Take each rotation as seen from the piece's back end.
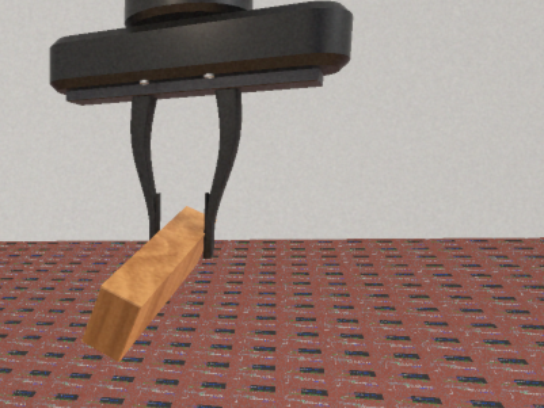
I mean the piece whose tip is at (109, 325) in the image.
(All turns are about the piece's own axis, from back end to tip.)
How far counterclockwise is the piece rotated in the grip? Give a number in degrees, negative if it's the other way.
25
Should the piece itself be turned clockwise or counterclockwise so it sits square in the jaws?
clockwise
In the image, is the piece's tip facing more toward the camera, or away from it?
toward
